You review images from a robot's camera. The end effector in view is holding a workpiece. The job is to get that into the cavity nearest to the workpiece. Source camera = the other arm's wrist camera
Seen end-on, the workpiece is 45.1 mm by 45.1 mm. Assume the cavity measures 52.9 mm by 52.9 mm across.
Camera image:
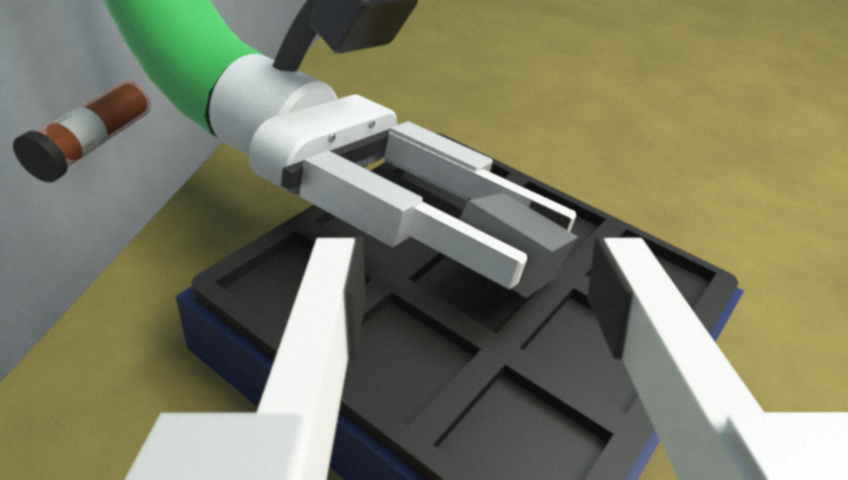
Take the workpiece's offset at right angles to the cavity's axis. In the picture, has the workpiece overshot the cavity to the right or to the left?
It has overshot to the right.
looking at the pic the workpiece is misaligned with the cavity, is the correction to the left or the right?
to the left
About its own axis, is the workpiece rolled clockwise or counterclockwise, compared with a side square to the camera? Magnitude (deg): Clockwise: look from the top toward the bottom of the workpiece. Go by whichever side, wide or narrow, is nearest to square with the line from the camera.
clockwise, 13.1 degrees
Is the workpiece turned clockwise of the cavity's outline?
No.
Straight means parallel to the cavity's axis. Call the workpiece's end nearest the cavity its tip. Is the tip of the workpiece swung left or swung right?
It's swung left.
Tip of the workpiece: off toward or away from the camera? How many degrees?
Toward, 21.2°
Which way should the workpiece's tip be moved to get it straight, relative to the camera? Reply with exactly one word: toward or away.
away
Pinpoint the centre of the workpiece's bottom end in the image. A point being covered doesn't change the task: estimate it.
(501, 263)
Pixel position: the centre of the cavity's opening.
(481, 277)
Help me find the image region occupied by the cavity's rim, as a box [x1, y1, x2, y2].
[407, 229, 552, 333]
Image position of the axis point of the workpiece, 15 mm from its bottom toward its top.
(515, 237)
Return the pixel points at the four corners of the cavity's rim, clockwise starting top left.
(407, 278), (468, 229), (552, 275), (496, 333)
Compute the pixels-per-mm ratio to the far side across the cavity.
1.3
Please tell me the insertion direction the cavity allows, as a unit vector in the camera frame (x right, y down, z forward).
[-0.09, 0.76, 0.65]
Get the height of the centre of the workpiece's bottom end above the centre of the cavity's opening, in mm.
11.6 mm
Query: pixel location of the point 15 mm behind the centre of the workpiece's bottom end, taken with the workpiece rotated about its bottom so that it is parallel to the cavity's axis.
(507, 240)
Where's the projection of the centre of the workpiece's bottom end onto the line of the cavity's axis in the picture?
(484, 260)
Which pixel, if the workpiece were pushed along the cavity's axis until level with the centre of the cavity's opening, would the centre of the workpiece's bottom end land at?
(497, 280)
